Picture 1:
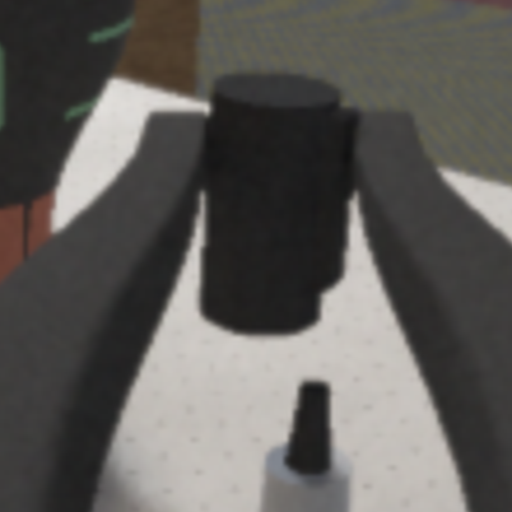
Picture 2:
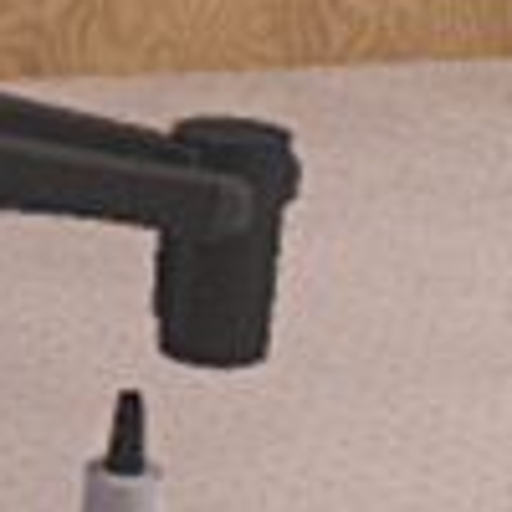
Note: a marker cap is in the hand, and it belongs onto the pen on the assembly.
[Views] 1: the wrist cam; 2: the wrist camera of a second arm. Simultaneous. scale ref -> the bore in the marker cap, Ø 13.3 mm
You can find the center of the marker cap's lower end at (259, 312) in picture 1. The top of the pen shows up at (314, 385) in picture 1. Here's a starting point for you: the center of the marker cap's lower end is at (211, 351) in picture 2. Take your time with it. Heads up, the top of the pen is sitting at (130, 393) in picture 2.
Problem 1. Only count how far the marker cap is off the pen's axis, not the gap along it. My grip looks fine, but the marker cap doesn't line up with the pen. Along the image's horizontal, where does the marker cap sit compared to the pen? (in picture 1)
To the left of it.
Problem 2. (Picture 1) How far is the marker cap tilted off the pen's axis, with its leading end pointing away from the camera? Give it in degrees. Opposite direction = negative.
0
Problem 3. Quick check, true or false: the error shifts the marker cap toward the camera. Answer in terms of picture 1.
False
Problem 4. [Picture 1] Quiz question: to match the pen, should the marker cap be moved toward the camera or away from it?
Toward it
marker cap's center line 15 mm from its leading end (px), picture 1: (268, 199)
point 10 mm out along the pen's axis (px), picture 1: (320, 310)
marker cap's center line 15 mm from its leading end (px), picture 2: (222, 239)
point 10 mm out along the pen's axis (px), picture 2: (136, 320)
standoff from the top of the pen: 5.4 mm
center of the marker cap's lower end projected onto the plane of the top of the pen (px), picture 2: (207, 389)
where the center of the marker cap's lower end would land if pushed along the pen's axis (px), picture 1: (257, 351)
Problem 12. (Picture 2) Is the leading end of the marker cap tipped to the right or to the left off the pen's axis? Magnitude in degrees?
0°
